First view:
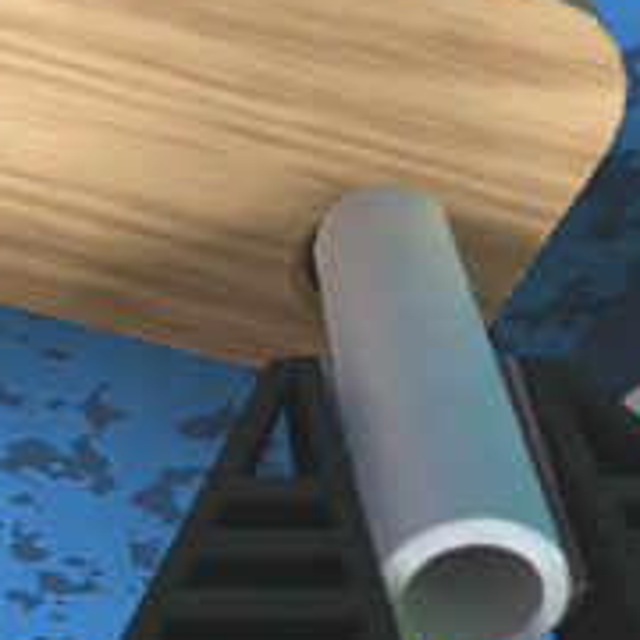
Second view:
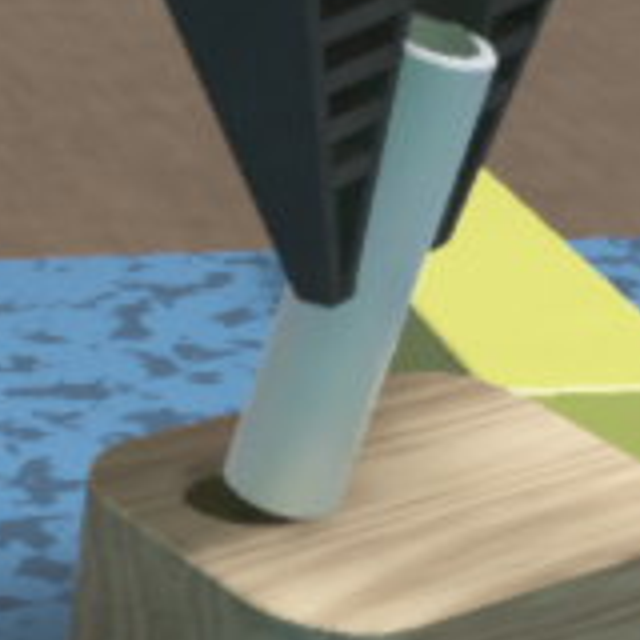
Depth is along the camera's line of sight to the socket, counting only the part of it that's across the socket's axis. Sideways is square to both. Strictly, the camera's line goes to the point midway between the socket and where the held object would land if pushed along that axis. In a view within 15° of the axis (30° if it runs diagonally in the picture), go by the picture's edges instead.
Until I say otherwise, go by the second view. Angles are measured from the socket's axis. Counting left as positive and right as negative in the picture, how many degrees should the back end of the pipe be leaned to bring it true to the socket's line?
9°

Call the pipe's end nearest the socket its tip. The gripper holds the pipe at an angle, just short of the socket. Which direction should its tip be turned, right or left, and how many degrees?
Right, 9 degrees

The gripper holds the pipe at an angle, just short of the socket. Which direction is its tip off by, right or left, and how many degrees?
Left, 9 degrees

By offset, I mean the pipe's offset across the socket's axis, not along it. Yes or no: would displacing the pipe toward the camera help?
No

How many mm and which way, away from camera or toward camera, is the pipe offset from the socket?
2 mm toward the camera.

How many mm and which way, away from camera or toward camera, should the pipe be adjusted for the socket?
2 mm away from the camera.

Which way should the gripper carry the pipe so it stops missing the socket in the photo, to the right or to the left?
It should carry it to the left.
